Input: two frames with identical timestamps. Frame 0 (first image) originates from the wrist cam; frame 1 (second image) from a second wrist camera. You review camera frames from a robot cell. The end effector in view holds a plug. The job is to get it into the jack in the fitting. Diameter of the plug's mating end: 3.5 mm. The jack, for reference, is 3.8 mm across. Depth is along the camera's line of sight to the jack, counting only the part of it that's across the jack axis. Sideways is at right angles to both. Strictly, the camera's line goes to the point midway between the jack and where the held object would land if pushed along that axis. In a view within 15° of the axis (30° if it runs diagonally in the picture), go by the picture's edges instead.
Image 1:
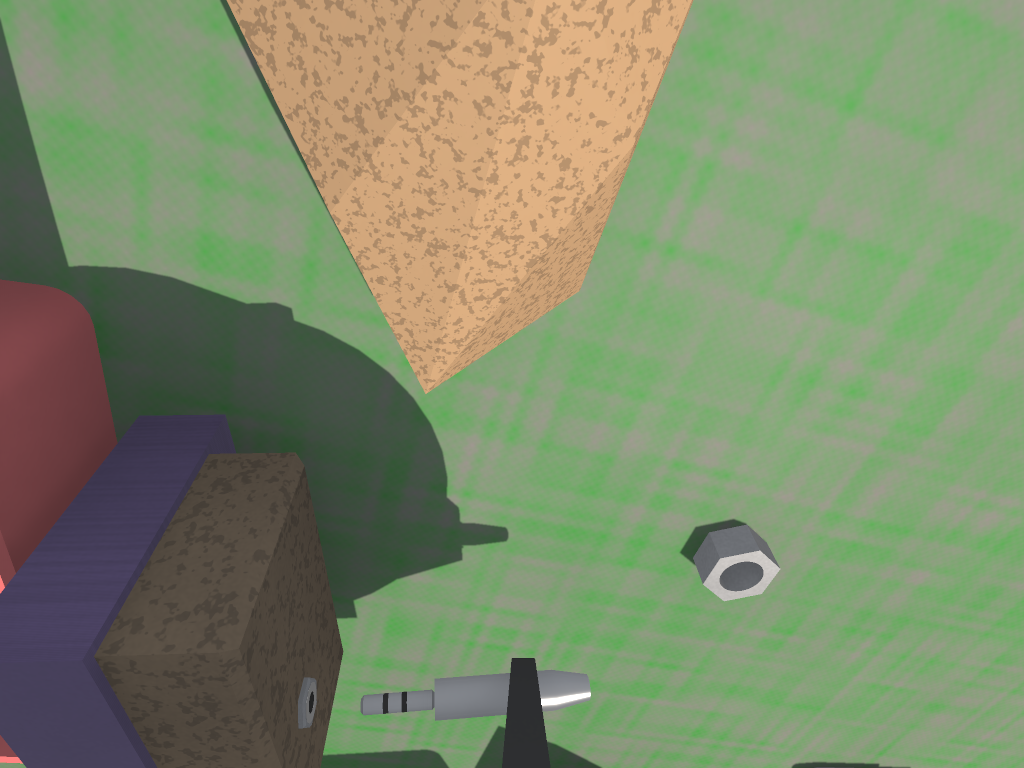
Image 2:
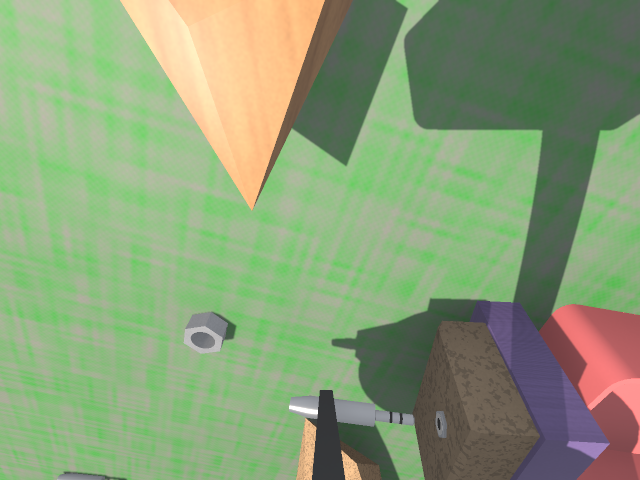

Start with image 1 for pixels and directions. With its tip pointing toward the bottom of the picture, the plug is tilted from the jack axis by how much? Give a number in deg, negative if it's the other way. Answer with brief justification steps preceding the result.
Tip at x=361, y=705
30 mm back along its center line: x=516, y=692
If it were straight, that would be at x=517, y=699
The difference has a component of 6.9 px toward the top of the picture
At about 5.73 px/mm, that's 6.9 / 5.73 = 1.2 mm
Its tail end leans asin(1.2 / 30) = 2° that way, so its tip points toward the bottom of the picture
Answer: 2

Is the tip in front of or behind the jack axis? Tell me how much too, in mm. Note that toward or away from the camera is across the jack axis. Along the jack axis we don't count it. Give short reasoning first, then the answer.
Image 1: tip at x=361, y=705, jack at x=311, y=702
Image 2: tip at x=413, y=420, jack at x=439, y=423
Let g be the gap along the axis, d the offset away from image 1's camera, and s the offset downward in image 1
s ≈ 0.8 mm
In image 1 it looks 9.3 mm out along the axis: 0.97 g + 0.24 d = 9.3
In image 2 it looks -0.7 mm across the axis (down is positive): -0.87 d + 0.5 s = -0.7
Solving: g = 9.3 mm, d = 1.3 mm
Answer: Behind, 1.3 mm

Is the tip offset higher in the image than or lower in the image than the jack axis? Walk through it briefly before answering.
Tip at x=361, y=705, jack at x=311, y=702
Gap along the axis ≈ 9.2 mm
Pushed straight in, it lands at x=312, y=707
Its miss has a component of 4.8 px toward the bottom of the picture
Scale that way ≈ 5.95 px/mm
Offset = 4.8 / 5.95 = 0.8 mm
Answer: Lower

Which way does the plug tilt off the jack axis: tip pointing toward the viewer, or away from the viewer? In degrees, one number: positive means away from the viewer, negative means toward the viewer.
-3
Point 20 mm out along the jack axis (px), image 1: x=417, y=698
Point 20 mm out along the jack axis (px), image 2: x=382, y=420
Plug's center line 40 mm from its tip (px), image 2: x=302, y=405
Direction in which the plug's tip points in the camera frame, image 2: [0.99, 0.10, -0.07]
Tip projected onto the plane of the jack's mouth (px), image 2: x=439, y=421
